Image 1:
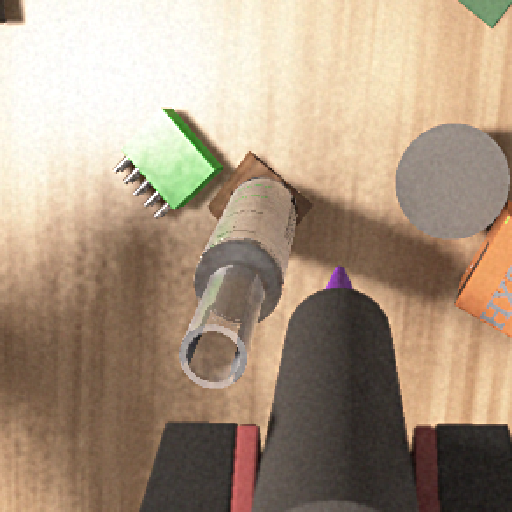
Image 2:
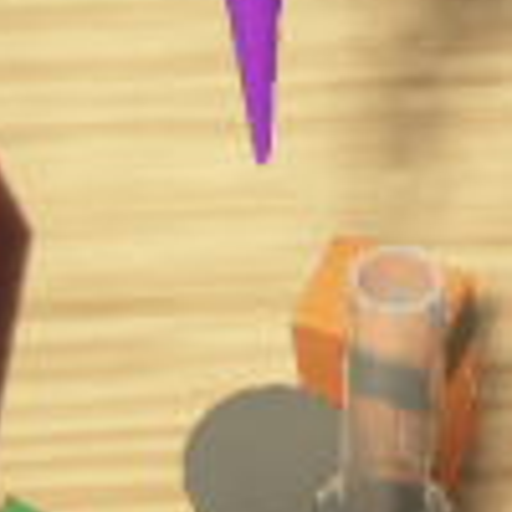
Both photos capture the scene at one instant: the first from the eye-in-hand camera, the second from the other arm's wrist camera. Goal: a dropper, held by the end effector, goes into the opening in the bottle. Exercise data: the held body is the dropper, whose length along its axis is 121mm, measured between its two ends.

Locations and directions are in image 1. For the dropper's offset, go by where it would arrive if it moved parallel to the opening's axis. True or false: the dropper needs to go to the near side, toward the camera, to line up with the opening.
False
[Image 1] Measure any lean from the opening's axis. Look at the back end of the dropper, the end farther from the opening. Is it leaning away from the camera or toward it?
Toward it
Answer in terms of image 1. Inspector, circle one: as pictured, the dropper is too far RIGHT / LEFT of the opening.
Right
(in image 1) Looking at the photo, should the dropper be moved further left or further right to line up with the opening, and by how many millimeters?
Further left, 21.8 mm
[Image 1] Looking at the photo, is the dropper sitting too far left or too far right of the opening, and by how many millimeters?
Too far right, 21.8 mm
